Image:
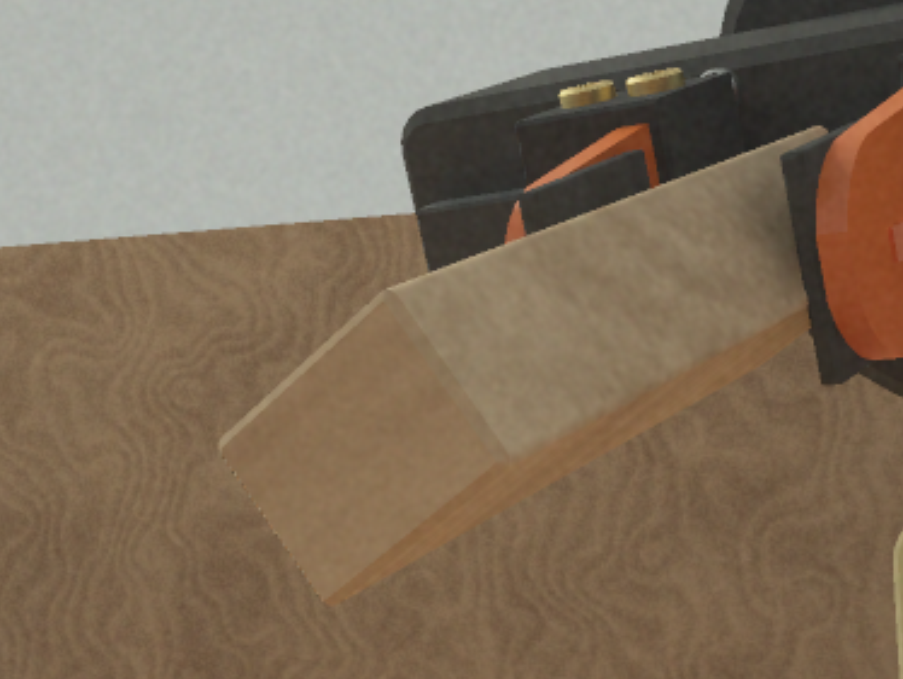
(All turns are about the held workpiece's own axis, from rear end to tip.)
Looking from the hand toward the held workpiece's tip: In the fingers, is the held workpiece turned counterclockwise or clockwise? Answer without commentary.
clockwise
